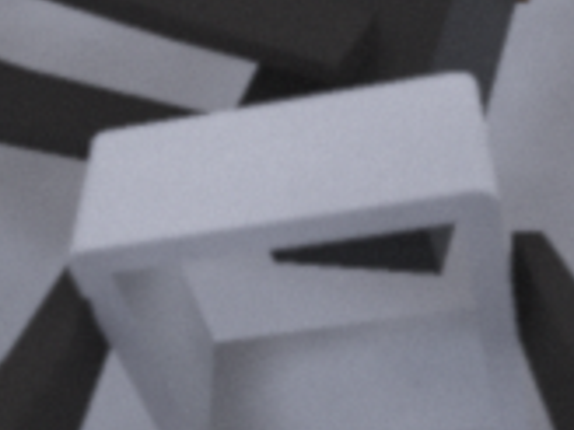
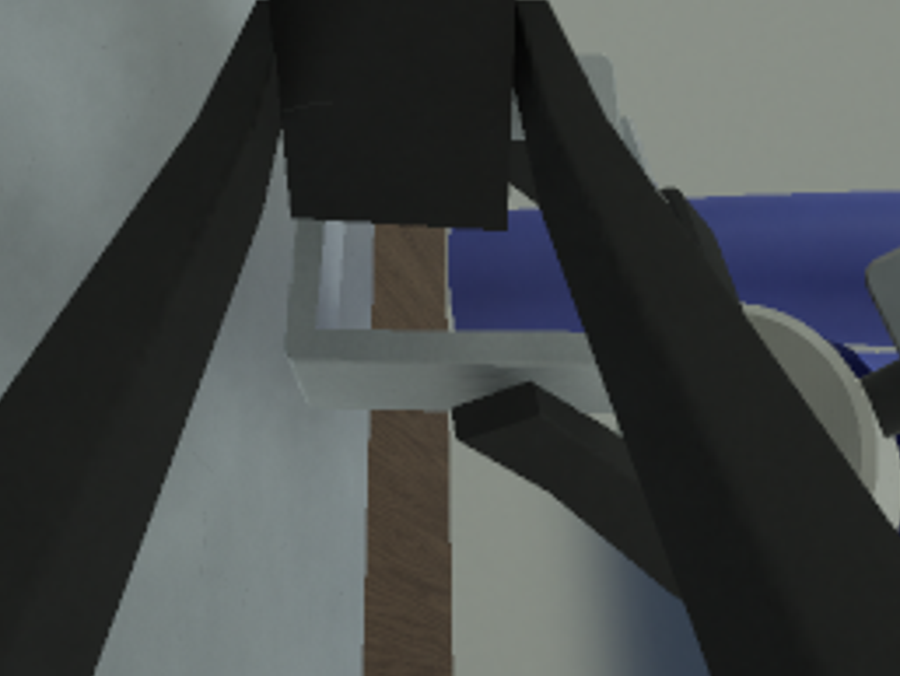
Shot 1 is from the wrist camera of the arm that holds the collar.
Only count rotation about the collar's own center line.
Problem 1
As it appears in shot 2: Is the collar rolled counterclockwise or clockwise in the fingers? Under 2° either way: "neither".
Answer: Clockwise
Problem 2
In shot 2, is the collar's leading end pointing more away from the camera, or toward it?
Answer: Toward
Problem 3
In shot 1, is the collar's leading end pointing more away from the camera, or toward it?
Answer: Away
